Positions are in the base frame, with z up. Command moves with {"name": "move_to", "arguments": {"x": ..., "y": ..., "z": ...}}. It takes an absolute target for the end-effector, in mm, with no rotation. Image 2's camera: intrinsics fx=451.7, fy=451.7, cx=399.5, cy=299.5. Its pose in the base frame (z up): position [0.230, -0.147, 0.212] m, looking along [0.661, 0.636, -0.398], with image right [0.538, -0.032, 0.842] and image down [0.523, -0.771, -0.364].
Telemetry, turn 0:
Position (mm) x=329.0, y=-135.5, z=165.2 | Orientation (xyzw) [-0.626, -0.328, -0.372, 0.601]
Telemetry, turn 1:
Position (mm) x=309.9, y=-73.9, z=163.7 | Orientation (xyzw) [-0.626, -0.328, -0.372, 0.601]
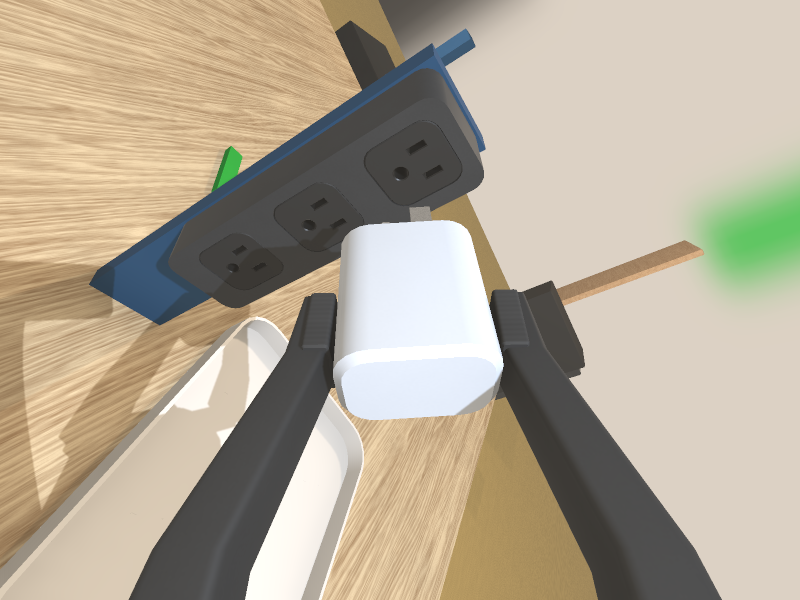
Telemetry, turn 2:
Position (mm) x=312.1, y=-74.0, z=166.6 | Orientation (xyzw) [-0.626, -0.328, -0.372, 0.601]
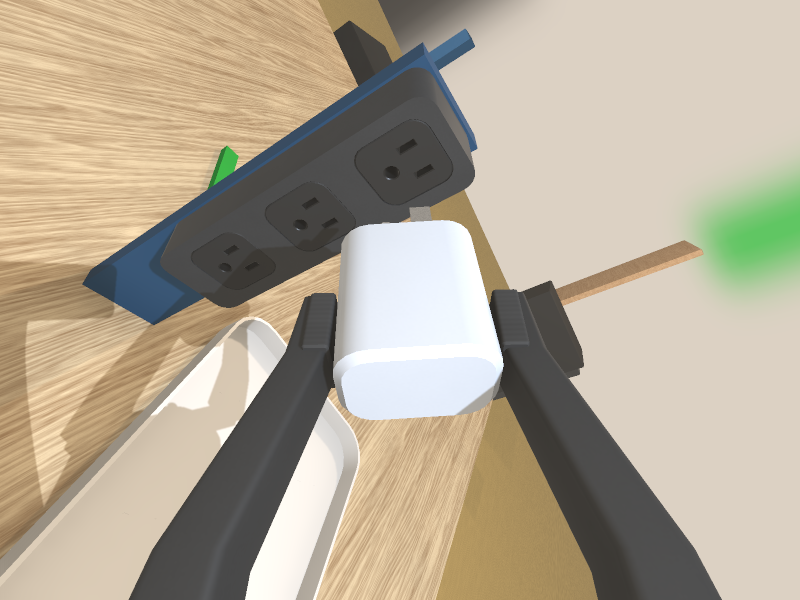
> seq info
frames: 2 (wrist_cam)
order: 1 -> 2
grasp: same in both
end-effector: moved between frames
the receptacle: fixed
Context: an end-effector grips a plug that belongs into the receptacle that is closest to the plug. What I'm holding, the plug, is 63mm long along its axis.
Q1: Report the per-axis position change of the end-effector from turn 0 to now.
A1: x=-16.9, y=61.5, z=1.4
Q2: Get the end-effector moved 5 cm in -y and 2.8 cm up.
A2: {"name": "move_to", "arguments": {"x": 312.1, "y": -124.0, "z": 194.6}}
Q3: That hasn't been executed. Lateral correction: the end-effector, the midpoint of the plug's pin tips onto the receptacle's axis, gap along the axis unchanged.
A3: {"name": "move_to", "arguments": {"x": 315.8, "y": -74.1, "z": 165.5}}
